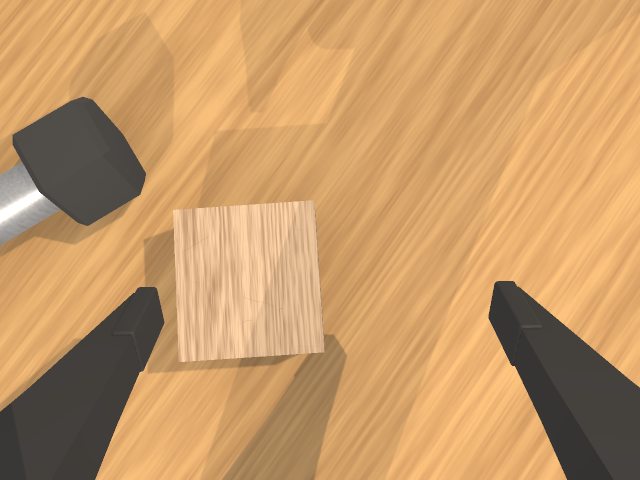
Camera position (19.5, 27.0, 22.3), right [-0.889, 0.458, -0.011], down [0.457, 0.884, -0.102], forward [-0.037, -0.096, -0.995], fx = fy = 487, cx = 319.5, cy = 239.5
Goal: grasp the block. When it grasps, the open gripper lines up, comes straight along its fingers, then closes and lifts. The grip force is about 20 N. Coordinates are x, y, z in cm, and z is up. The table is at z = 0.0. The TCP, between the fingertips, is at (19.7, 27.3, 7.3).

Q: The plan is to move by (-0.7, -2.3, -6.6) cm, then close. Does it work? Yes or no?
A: No

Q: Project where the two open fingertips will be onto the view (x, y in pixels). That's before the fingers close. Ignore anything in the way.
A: (202, 246) and (429, 242)

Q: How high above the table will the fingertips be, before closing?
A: 0.7 cm
